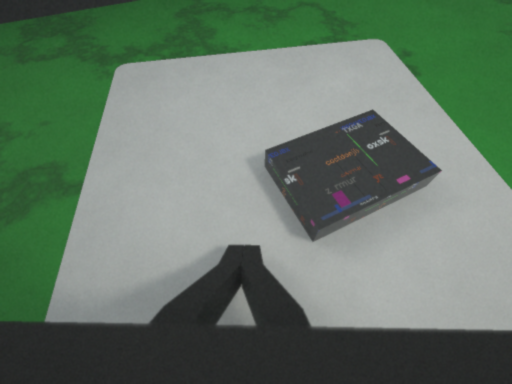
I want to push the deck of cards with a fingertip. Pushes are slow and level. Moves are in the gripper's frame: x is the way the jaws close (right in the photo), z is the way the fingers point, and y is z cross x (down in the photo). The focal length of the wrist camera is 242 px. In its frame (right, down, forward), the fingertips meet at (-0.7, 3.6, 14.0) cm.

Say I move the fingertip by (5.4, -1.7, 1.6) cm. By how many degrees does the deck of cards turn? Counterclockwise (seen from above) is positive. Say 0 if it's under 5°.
15

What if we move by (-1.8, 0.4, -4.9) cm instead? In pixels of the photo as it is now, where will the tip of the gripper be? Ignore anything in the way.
(188, 322)
